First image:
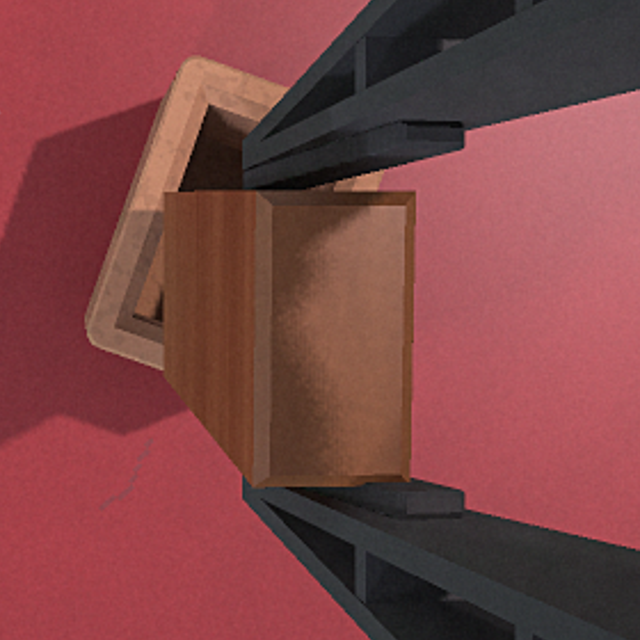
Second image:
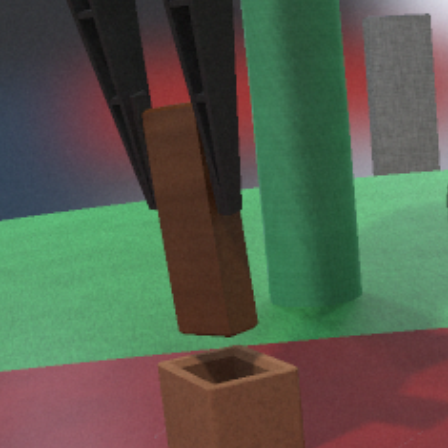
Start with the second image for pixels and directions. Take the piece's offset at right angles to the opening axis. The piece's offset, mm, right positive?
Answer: -0.7 mm
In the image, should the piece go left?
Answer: No
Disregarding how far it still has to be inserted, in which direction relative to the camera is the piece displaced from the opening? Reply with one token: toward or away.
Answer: away
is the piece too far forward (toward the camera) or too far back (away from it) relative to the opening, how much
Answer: too far back, 6.4 mm
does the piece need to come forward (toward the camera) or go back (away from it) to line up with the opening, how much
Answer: forward, 6.4 mm
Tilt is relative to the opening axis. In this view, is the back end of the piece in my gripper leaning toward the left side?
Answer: Yes
